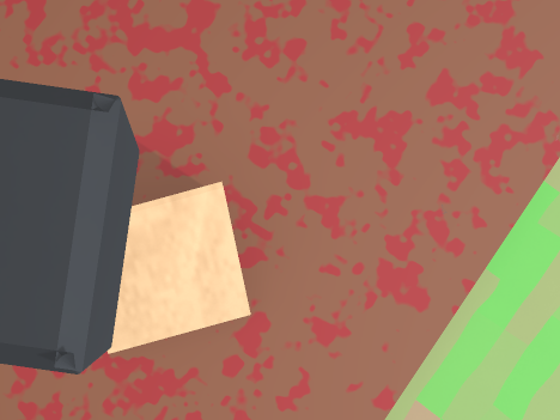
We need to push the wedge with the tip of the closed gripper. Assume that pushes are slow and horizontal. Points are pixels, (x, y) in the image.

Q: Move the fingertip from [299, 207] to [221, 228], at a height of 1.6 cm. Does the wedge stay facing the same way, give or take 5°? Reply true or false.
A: true
